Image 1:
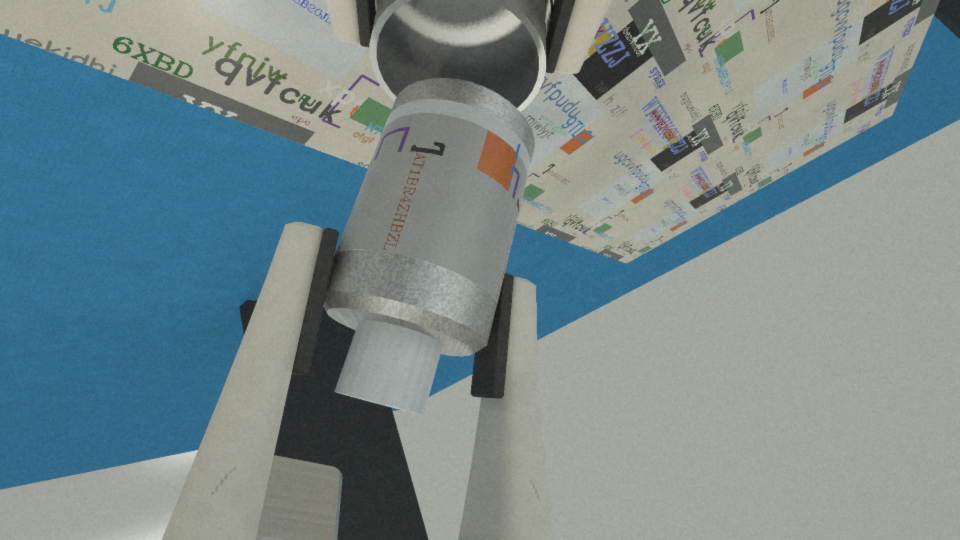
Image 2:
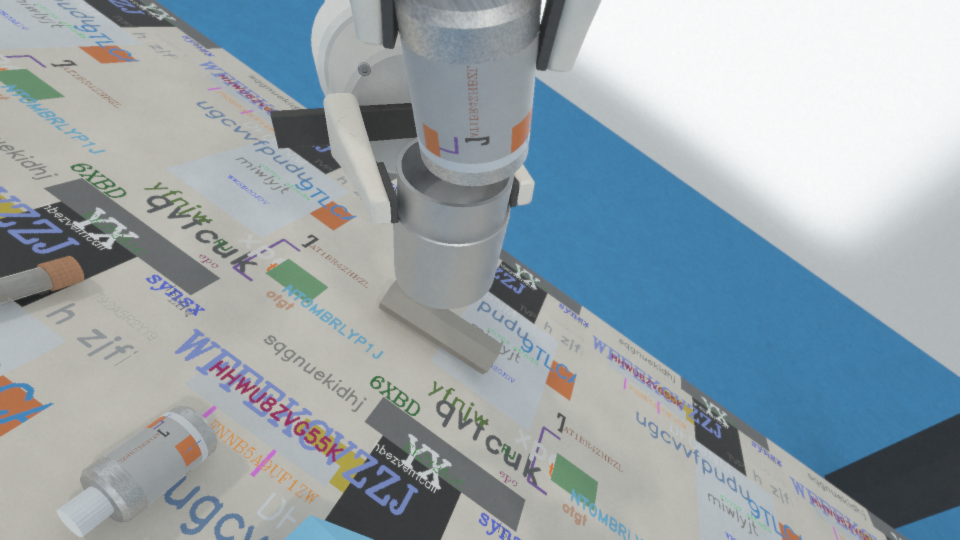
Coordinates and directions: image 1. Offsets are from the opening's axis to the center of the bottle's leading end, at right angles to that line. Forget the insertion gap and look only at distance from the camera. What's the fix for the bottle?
Move it toward the camera.
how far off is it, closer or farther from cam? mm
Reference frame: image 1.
farther, 6 mm
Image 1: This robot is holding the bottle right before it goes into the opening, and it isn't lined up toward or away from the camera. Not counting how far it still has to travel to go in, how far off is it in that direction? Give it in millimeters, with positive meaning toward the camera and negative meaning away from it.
-6 mm
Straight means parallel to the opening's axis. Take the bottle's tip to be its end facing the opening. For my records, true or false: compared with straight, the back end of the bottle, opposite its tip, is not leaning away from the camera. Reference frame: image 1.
False
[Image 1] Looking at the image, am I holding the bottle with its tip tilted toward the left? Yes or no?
No
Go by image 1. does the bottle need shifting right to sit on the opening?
no
